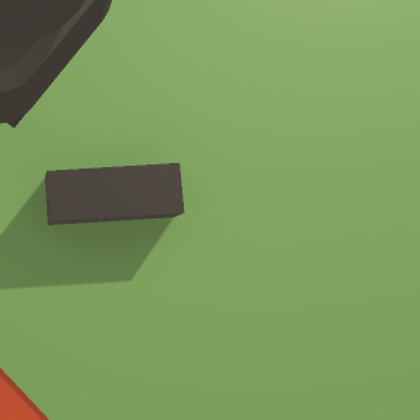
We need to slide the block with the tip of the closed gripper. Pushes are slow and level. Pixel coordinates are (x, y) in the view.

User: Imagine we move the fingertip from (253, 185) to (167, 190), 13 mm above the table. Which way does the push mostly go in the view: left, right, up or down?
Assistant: left

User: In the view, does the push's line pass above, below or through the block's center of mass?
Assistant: Through it

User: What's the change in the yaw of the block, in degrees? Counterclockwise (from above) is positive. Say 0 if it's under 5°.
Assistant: 0
